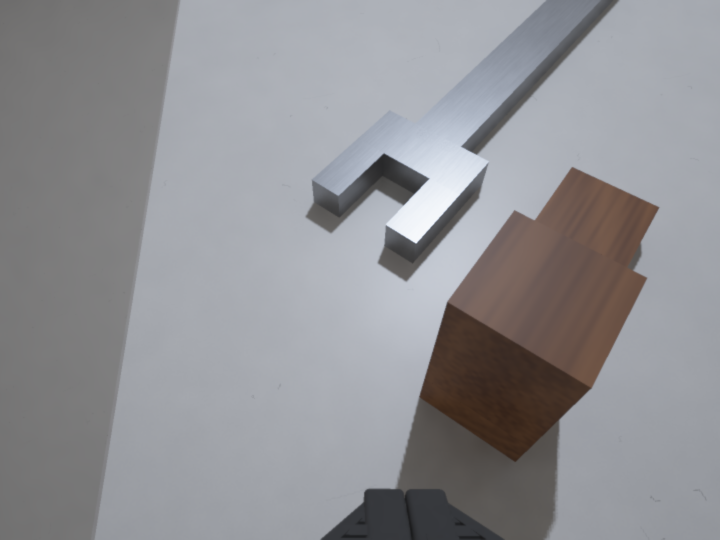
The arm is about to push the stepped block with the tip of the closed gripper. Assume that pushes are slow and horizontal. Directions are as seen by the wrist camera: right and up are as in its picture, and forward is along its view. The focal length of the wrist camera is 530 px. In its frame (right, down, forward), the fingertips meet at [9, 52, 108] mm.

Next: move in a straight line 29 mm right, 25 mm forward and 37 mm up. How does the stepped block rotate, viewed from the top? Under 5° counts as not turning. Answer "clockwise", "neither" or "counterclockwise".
neither
